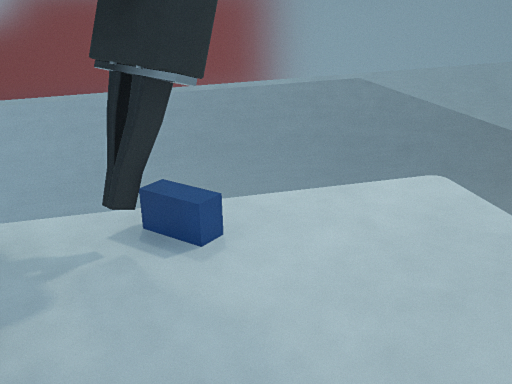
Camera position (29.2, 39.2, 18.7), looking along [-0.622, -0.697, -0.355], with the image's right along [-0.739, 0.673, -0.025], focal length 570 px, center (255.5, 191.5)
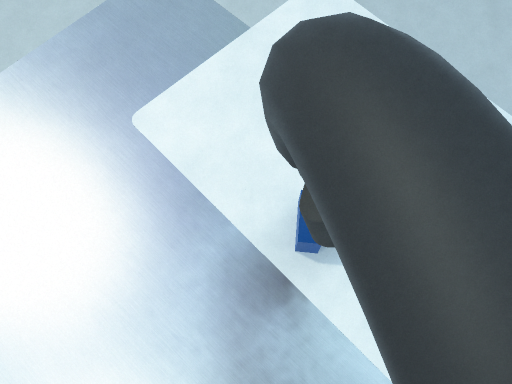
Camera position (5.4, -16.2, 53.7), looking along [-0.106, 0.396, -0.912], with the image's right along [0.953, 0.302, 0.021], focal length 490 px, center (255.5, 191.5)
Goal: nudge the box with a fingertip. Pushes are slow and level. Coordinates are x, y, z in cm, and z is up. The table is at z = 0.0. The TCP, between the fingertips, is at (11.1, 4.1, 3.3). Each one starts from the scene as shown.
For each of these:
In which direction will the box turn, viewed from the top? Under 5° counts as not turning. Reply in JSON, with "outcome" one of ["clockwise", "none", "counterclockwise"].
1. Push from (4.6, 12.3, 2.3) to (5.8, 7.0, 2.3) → {"outcome": "none"}
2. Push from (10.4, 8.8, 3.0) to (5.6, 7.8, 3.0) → {"outcome": "counterclockwise"}
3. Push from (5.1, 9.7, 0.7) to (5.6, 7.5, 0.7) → {"outcome": "none"}
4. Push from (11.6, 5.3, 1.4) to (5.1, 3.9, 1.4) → {"outcome": "clockwise"}
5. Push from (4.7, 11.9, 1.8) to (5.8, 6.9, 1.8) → {"outcome": "none"}
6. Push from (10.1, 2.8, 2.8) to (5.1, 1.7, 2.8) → {"outcome": "clockwise"}
